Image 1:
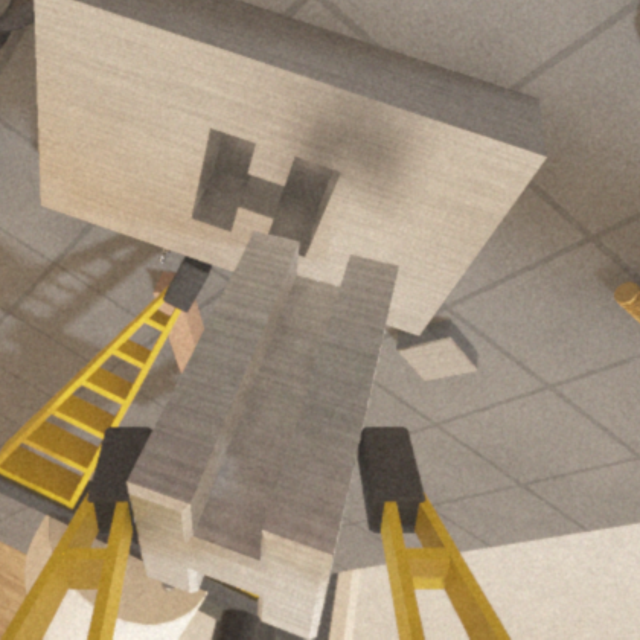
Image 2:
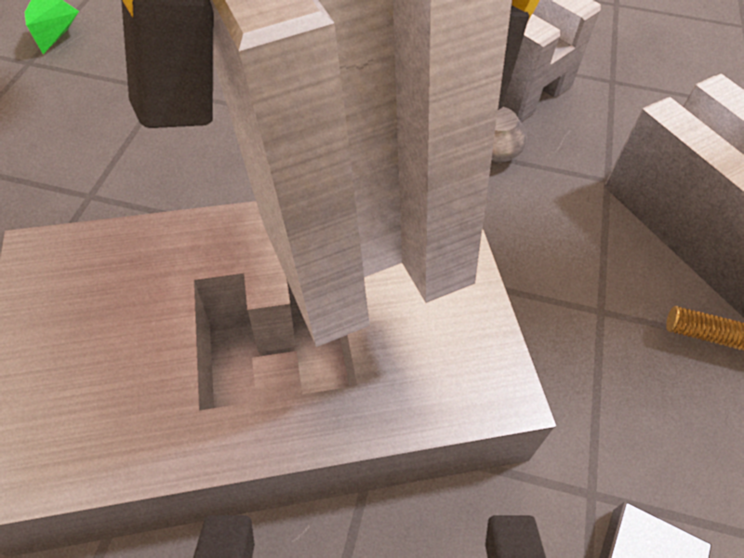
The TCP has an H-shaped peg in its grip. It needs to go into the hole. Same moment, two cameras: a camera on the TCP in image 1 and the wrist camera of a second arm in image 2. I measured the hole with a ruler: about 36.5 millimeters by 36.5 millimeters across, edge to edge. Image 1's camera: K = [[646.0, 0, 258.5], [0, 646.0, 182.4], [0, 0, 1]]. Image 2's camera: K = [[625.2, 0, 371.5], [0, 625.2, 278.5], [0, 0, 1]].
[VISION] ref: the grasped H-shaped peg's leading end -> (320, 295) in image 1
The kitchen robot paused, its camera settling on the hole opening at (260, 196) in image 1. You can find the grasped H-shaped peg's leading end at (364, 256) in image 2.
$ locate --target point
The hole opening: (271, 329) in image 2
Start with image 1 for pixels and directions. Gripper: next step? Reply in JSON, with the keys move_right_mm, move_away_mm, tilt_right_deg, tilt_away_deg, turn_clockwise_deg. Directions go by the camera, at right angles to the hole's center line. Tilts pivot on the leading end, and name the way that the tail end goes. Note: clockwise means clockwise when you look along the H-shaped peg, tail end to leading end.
{"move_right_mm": -22.6, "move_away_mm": -1.5, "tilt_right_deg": 5, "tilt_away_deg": 3, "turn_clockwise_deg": 12}
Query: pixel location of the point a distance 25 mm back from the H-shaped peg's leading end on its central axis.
(292, 374)
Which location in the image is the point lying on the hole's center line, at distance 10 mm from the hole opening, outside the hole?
(251, 221)
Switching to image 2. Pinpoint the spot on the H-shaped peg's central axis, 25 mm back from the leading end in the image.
(355, 172)
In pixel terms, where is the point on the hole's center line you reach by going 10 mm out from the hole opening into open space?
(267, 308)
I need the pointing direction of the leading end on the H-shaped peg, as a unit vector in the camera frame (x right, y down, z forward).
[0.06, 0.59, 0.81]
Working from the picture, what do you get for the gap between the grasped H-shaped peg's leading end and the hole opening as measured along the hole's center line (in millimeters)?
26.2
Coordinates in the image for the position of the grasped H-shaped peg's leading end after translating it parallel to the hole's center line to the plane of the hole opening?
(361, 318)
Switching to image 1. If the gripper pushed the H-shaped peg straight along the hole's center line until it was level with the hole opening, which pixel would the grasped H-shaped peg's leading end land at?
(336, 223)
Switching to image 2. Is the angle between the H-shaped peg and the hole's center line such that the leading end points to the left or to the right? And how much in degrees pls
5 deg right
